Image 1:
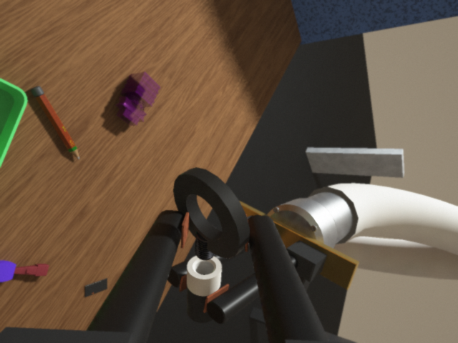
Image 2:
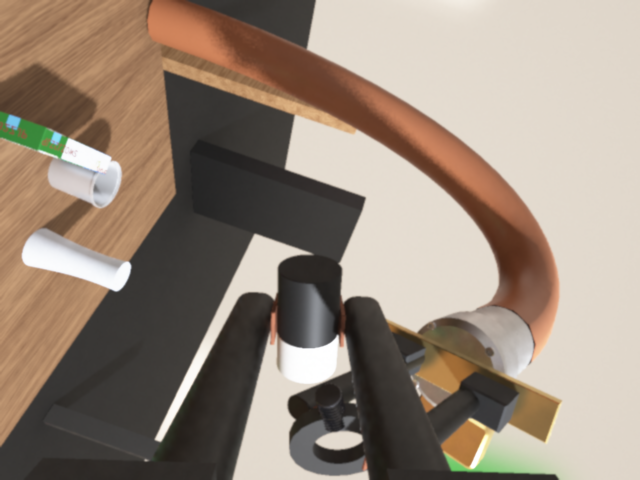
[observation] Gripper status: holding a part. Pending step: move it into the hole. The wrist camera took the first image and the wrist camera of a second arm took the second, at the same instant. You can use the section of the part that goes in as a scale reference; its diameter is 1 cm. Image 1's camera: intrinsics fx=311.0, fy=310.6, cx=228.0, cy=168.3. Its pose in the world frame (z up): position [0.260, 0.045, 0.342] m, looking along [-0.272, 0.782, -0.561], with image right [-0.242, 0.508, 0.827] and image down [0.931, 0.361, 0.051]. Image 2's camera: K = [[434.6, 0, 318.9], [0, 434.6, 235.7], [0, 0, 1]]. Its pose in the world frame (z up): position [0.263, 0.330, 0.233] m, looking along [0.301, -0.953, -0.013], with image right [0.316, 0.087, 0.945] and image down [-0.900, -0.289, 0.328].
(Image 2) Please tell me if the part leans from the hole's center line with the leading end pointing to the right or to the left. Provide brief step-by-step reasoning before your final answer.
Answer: Leading end at x=327, y=394
30 mm back along its center line: x=340, y=442
If it were straight, that would be at x=323, y=457
The difference has a component of 16.8 px to the right
At about 2.62 px/mm, that's 16.8 / 2.62 = 6.4 mm
Its back end leans asin(6.4 / 30) = 12° that way, so its leading end points to the left
=> left

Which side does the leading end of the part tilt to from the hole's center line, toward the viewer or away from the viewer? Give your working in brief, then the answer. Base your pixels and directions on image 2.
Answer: Leading end at x=327, y=394
30 mm back along its center line: x=340, y=442
If it were straight, that would be at x=323, y=457
The difference has a component of 13.2 px away from the viewer
At about 2.18 px/mm, that's 13.2 / 2.18 = 6.1 mm
Its back end leans asin(6.1 / 30) = 12° that way, so its leading end points toward the viewer
=> toward

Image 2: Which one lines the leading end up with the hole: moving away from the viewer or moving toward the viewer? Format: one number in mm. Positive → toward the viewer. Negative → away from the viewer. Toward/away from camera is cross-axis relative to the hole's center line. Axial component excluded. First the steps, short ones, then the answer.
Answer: Image 2: leading end at x=327, y=394, hole at x=306, y=362
Image 1: leading end at x=205, y=251, hole at x=204, y=266
Let g be the gap along the axis, d the offset away from image 2's camera, and s the offset to the right in image 2
s ≈ 7.7 mm
In image 2 it looks 10.5 mm out along the axis: 0.78 g - 0.62 d + 0.02 s = 10.5
In image 1 it looks 0.1 mm across the axis (right is positive): -0.66 d + 0.75 s = 0.1
Solving: g = 20.1 mm, d = 8.6 mm
=> +8.6
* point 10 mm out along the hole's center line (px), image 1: x=205, y=251
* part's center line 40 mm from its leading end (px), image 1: x=210, y=195
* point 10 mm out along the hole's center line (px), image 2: x=305, y=387
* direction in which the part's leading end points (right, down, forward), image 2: [-0.18, -0.82, -0.55]
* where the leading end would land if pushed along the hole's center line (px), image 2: x=331, y=346
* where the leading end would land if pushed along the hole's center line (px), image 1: x=203, y=282

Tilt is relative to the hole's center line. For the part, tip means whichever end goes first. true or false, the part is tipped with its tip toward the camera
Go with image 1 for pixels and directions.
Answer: false

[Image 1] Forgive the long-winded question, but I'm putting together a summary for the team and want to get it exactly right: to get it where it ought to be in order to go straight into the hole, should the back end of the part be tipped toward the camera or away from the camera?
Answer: Away
